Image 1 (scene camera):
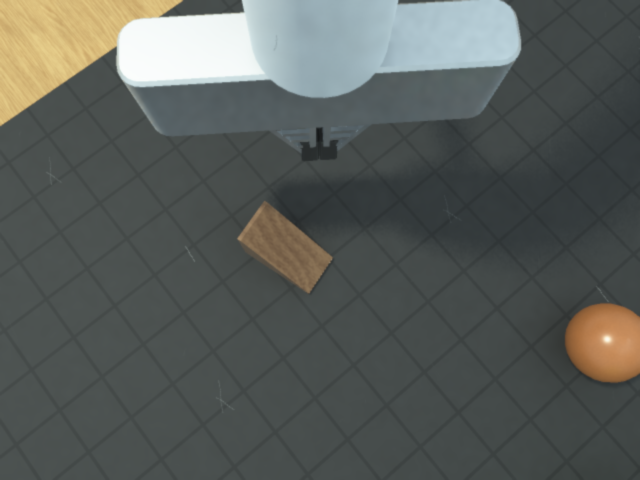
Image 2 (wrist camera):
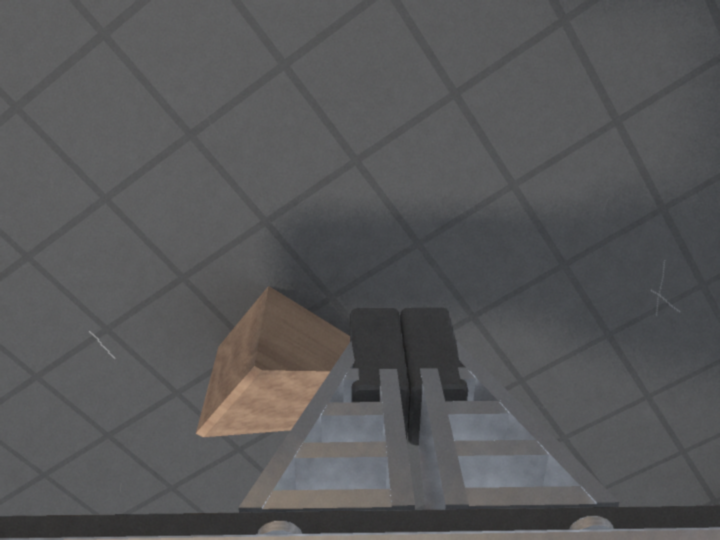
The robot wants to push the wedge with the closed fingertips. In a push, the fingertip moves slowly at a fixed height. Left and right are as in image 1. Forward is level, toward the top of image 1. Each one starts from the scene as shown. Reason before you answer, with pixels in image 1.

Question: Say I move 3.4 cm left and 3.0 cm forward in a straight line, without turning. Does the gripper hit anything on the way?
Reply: Path of the gripper's tip: (318, 148) to (250, 93)
Height above the table: 5.0 cm to 5.0 cm
Nothing is in the way.
Answer: No.

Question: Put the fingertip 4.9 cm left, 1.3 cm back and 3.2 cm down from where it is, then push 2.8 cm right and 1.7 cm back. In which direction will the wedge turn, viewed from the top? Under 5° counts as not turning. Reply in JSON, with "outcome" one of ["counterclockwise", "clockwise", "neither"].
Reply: Center of mass: (278, 245)
Path: (227, 194) to (278, 224)
Looking along the push, its line passes 0.8 cm left of the center of mass.
Pushing on the left turns it clockwise.
Answer: {"outcome": "clockwise"}

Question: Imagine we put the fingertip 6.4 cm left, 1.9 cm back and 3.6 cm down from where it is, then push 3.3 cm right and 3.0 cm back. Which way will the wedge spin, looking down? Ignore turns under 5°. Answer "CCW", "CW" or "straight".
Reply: Center of mass: (278, 245)
Path: (202, 206) to (260, 259)
Looking along the push, its line passes 1.3 cm right of the center of mass.
Pushing on the right turns it counterclockwise.
Answer: CCW
